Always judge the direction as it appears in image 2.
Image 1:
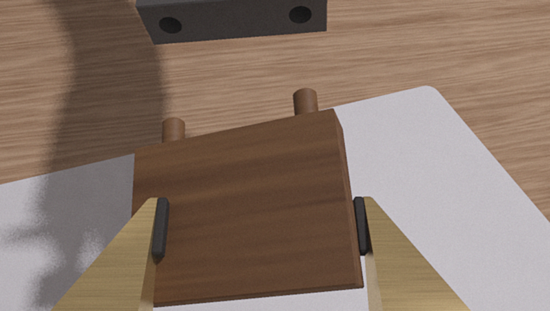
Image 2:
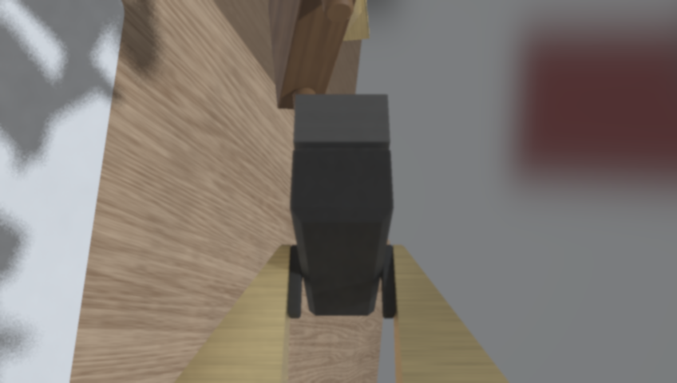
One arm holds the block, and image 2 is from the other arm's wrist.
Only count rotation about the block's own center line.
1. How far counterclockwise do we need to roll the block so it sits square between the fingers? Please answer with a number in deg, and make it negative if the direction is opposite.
20
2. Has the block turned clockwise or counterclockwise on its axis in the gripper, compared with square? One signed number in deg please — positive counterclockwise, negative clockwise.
-20
